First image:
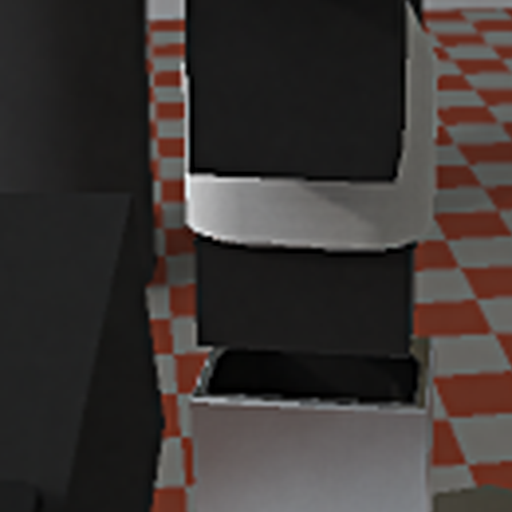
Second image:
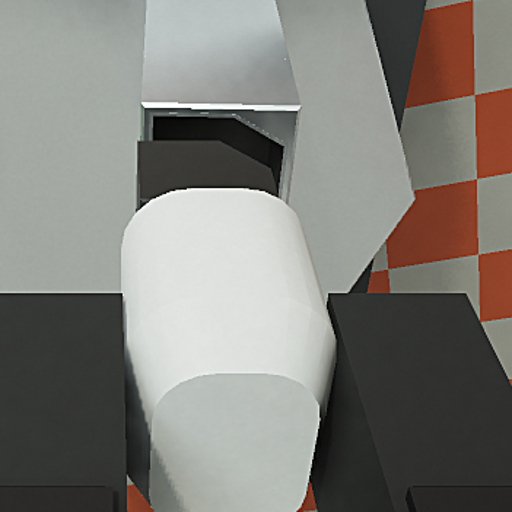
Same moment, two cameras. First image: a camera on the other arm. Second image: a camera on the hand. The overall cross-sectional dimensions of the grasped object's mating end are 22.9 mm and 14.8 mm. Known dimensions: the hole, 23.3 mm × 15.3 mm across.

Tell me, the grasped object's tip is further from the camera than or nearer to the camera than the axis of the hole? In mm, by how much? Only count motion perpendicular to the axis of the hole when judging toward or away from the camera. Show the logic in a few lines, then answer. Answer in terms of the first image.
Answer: The first image: tip at (310, 325), hole at (317, 366)
The second image: tip at (199, 228), hole at (213, 204)
Let g be the gap along the axis, d the offset away from the first image's camera, and s the offset to the right in the first image
s ≈ -0.7 mm
In the first image it looks 4.5 mm out along the axis: 0.88 g + 0.47 d = 4.5
In the second image it looks -1.8 mm across the axis (right is positive): 1.0 d = -1.8
Solving: g = 6.1 mm, d = -1.8 mm
Answer: nearer, 1.8 mm

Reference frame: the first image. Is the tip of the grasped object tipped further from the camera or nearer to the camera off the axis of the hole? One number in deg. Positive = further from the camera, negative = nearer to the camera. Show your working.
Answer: Tip at (310, 325)
10 mm back along its center line: (310, 241)
If it were straight, that would be at (309, 243)
The difference has a component of 1.8 px further from the camera
At about 3.65 px/mm, that's 1.8 / 3.65 = 0.5 mm
Its tail end leans asin(0.5 / 10) = 3° that way, so its tip points nearer to the camera
Answer: -3

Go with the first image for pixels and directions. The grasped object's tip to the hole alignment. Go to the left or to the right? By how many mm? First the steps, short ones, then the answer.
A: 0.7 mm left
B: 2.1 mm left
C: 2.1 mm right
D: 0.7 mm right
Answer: Tip at (310, 325), hole at (317, 366)
Gap along the axis ≈ 6.0 mm
Pushed straight in, it lands at (311, 373)
Its miss has a component of 6.1 px to the left
Scale that way ≈ 8.82 px/mm
Offset = 6.1 / 8.82 = 0.7 mm
Answer: D
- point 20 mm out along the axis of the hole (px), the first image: (315, 203)
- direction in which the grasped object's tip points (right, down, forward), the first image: [-0.03, 0.94, 0.33]
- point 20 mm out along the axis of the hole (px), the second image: (220, 304)
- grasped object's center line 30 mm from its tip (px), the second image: (224, 408)
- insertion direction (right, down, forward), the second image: [0.05, -0.60, 0.80]
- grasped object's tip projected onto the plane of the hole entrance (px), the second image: (198, 201)

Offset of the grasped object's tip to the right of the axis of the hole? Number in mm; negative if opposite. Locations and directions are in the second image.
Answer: -1.8

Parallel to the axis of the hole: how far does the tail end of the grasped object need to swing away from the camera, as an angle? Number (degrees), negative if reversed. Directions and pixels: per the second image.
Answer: -1
